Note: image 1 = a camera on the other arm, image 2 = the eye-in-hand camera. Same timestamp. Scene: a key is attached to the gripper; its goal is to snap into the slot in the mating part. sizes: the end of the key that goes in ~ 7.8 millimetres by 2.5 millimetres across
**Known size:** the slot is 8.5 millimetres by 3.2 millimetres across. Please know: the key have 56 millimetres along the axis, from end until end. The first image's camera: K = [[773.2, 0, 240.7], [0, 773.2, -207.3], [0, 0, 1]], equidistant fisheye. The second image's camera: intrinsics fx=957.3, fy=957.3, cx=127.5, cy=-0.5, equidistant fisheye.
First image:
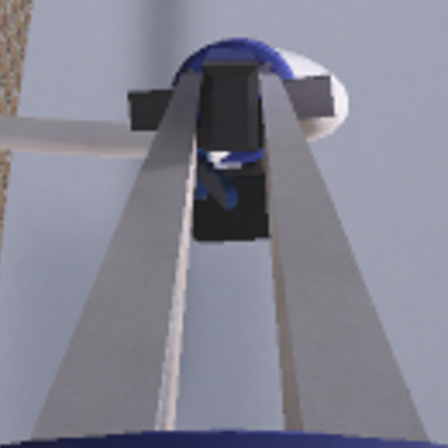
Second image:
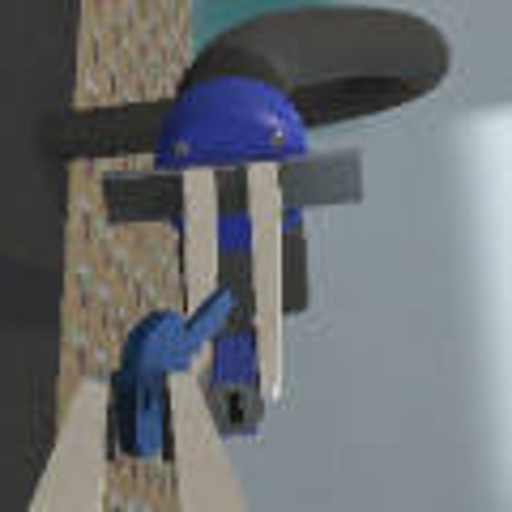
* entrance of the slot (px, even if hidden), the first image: (230, 80)
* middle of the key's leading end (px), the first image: (232, 196)
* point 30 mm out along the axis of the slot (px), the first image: (230, 69)
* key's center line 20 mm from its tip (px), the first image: (211, 175)
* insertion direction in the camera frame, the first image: [0.01, -0.27, -0.96]
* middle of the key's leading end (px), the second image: (225, 300)
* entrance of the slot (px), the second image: (234, 408)
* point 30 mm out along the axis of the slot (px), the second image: (232, 463)
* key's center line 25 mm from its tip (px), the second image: (188, 343)
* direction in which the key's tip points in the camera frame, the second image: [0.38, -0.04, 0.93]
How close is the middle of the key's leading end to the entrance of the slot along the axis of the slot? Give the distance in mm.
Can't tell exactly at this size: about 0 to 13 mm. A closer look would settle it.
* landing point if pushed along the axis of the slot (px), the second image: (226, 288)
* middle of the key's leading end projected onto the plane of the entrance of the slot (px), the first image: (232, 207)
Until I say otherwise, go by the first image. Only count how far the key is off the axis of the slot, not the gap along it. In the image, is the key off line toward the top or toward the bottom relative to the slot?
Toward the bottom
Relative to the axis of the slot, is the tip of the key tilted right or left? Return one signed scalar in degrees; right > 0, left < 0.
15.4
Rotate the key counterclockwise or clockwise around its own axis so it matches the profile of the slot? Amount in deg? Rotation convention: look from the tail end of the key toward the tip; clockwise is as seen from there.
5.9° counterclockwise
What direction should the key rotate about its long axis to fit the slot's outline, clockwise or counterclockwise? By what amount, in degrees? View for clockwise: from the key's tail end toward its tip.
5.9° counterclockwise
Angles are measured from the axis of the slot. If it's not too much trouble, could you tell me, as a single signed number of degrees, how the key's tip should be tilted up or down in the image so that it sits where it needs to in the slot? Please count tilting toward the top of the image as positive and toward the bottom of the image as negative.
+2.4°
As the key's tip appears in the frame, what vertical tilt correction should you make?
Tip tilted up
